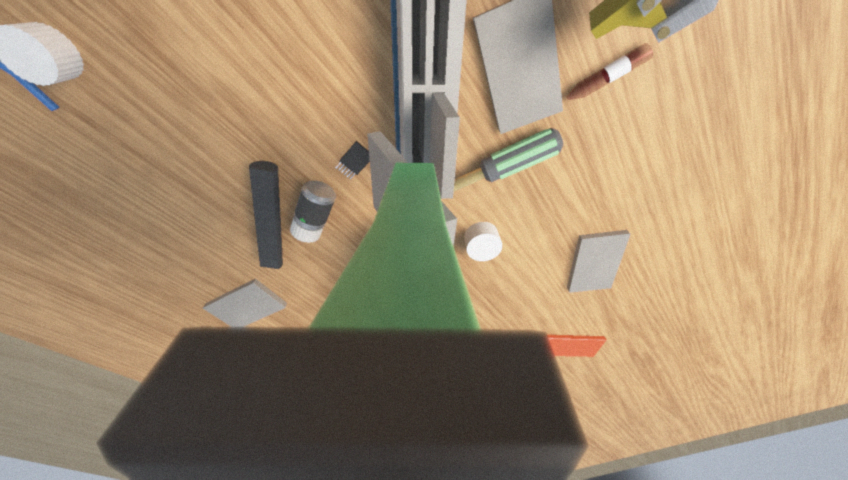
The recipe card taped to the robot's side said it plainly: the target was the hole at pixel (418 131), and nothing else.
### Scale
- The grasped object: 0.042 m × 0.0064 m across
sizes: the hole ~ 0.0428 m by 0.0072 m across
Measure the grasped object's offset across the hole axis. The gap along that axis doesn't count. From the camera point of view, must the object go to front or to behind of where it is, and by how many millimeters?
To front, 5.0 mm
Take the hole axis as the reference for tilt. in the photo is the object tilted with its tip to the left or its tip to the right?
left
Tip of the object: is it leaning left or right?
Left.
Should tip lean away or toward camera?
away
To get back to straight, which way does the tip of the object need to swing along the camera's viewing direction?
Away from the camera
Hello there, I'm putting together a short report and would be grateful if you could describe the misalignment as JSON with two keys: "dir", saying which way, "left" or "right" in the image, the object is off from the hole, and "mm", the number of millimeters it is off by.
{"dir": "left", "mm": 25.8}
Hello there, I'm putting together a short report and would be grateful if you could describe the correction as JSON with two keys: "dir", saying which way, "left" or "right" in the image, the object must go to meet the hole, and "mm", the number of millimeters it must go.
{"dir": "right", "mm": 25.8}
